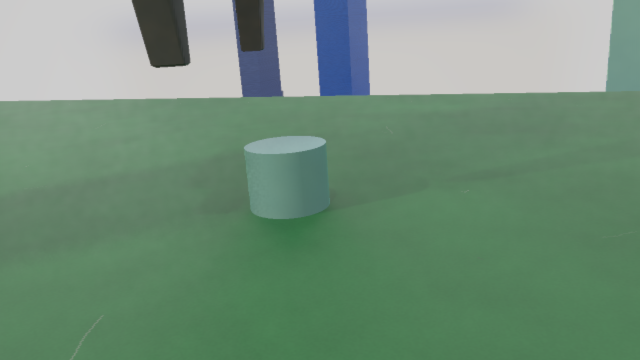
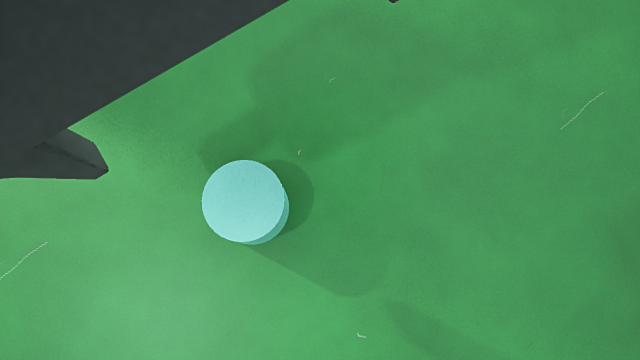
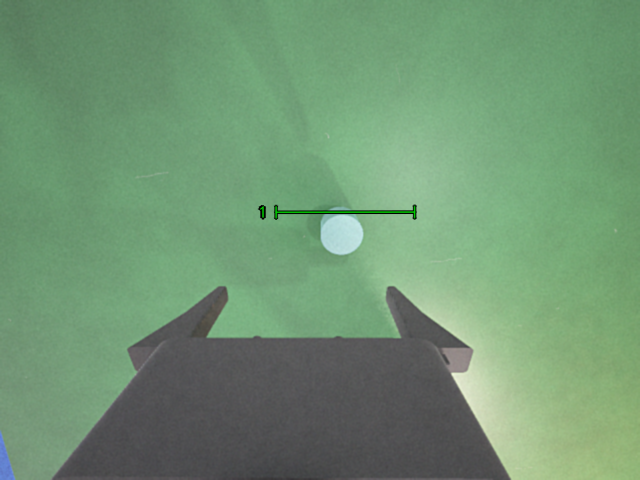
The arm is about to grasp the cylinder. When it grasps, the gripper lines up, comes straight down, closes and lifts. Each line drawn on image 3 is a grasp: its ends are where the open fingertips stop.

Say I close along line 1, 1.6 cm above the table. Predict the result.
It slips out as the fingers close.

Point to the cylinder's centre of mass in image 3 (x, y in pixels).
(340, 229)
